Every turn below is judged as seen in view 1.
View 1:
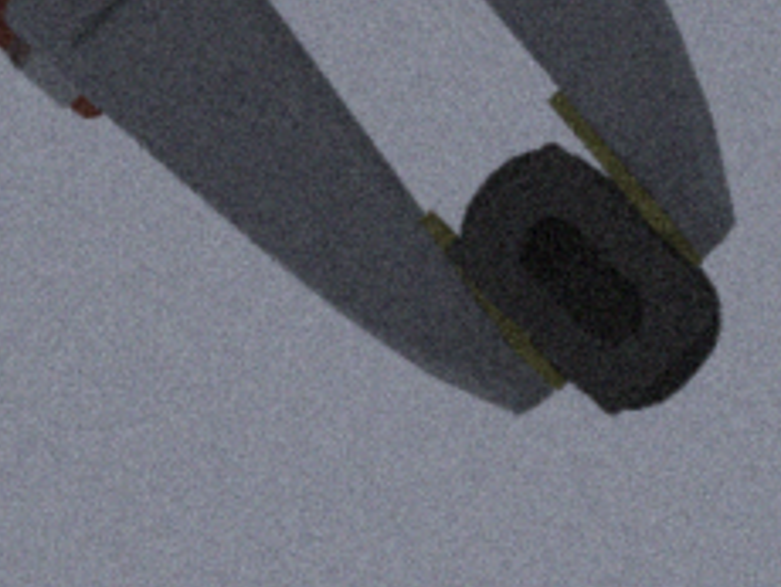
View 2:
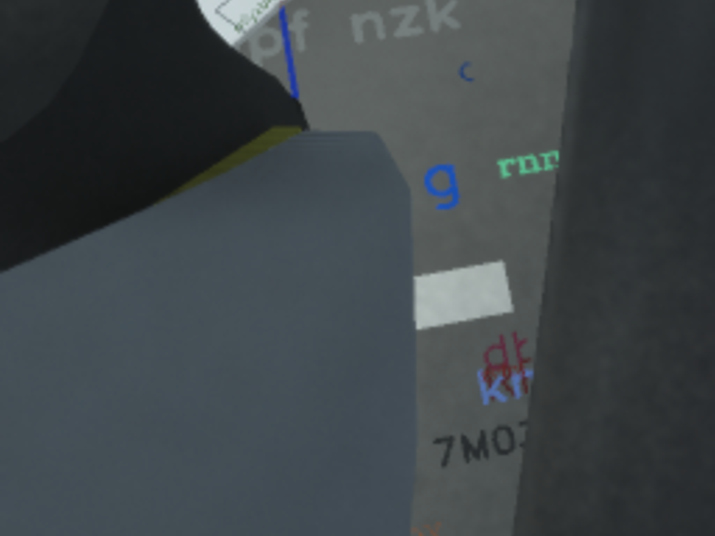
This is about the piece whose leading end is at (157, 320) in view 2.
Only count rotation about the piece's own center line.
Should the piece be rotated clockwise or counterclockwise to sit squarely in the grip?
Clockwise

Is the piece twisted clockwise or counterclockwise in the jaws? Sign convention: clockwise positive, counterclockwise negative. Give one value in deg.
-4
